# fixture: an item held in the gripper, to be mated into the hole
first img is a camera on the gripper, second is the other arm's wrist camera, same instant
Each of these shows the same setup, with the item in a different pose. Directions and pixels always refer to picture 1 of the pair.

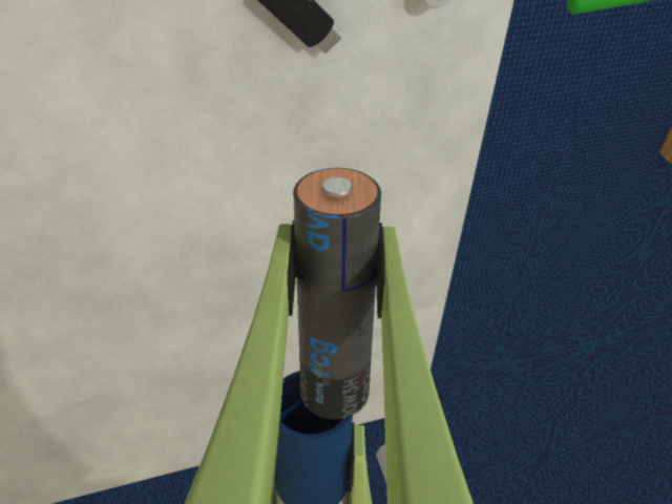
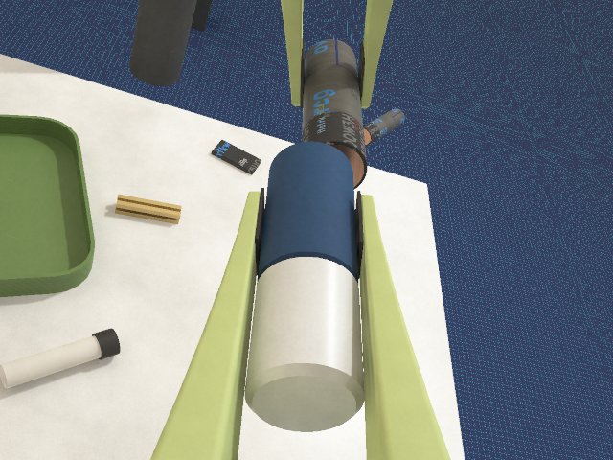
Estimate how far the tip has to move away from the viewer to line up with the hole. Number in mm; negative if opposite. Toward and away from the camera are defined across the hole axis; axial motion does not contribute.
-0.5

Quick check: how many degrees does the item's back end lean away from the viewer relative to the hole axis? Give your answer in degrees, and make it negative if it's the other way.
+2.2

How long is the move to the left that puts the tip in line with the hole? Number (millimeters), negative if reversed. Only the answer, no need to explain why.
+6.3

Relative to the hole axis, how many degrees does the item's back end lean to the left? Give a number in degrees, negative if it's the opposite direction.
+0.6

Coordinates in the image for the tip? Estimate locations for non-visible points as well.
[334, 391]

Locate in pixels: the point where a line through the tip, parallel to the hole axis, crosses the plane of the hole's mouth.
[334, 400]

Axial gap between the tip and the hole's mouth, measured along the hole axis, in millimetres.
4.0 mm

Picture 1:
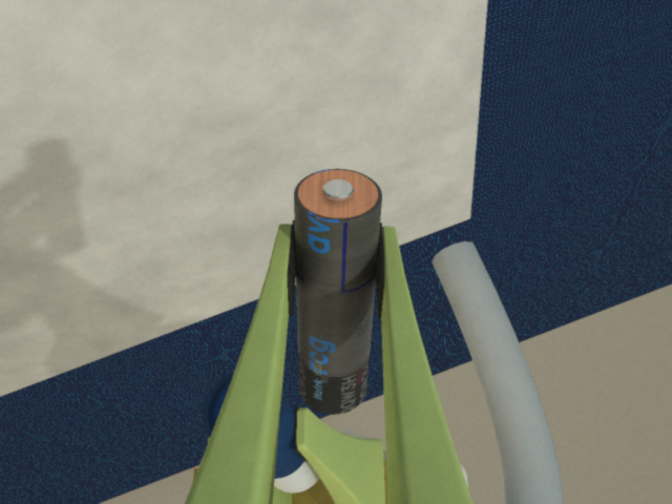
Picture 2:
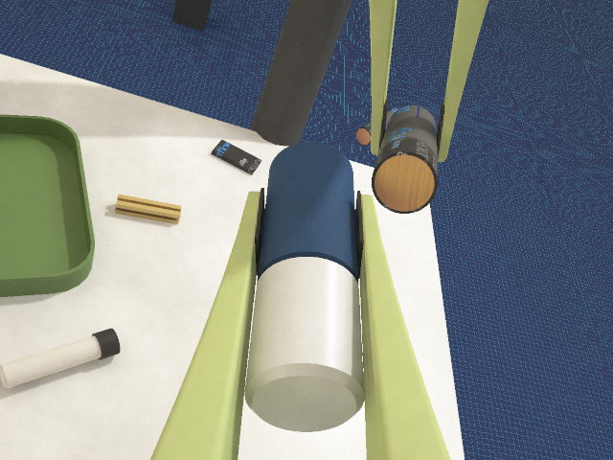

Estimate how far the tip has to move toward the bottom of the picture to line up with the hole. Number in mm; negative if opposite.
+4.4

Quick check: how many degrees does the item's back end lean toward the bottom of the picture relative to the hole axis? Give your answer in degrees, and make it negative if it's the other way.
-20.0

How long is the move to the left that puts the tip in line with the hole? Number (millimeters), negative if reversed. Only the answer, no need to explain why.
+25.9

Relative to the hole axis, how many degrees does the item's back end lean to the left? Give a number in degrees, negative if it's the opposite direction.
-9.6

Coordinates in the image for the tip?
[333, 386]

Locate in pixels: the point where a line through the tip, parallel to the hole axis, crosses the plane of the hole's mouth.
[335, 390]

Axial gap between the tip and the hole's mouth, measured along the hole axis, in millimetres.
3.4 mm

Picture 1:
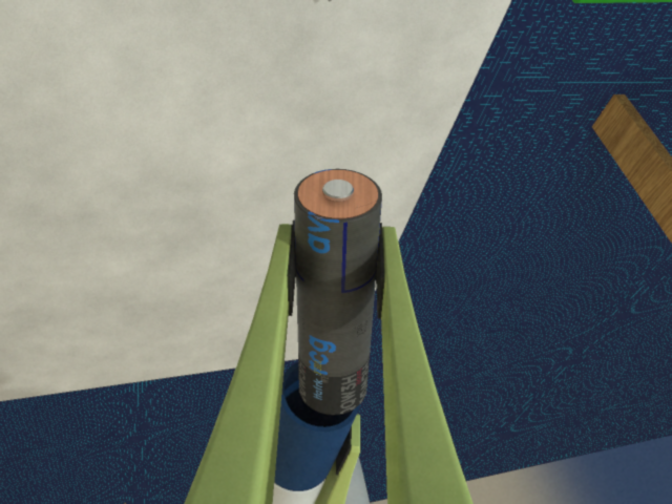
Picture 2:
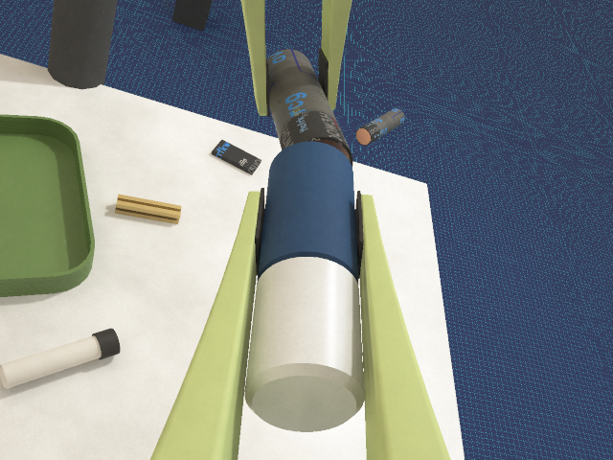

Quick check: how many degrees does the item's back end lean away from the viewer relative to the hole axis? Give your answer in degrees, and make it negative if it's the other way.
+3.0

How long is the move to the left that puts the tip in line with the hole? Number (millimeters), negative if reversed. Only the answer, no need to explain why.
+2.5

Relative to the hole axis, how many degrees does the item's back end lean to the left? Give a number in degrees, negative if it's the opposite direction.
+12.2

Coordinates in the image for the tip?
[333, 386]

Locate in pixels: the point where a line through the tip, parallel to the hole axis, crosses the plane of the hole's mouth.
[329, 394]

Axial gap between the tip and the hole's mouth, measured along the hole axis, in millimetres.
4.3 mm

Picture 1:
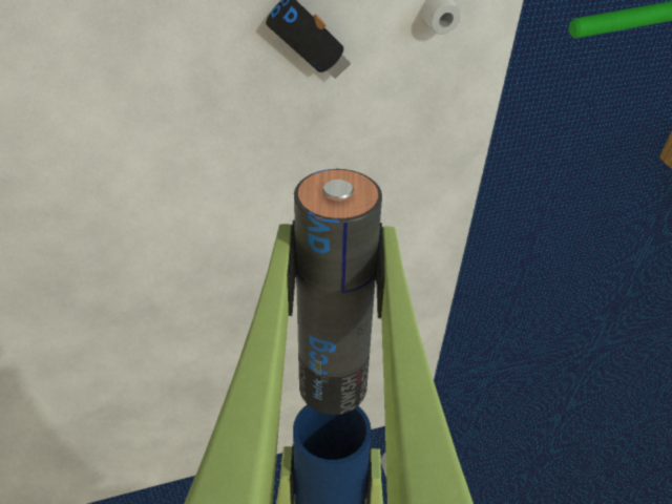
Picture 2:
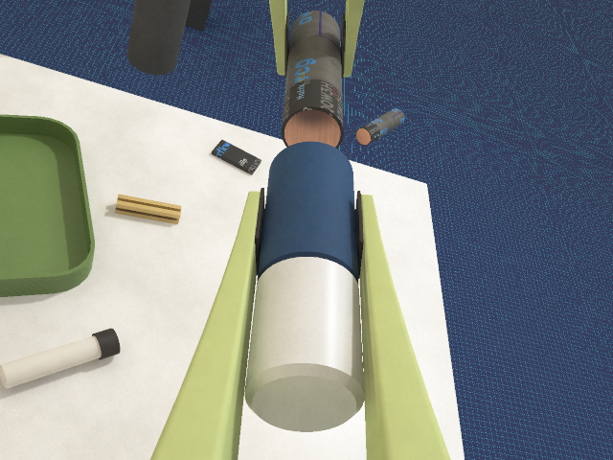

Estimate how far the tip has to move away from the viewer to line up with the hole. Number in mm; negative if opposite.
0.0

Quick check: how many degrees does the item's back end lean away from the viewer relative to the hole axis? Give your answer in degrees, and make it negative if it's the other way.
0.0

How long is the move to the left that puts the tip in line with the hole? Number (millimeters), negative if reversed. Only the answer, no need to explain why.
0.0

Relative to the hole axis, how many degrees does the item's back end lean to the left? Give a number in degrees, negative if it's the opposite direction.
0.0

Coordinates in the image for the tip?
[333, 386]

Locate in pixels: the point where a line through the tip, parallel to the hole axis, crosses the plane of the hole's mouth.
[332, 429]

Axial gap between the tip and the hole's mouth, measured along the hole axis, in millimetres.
19.9 mm
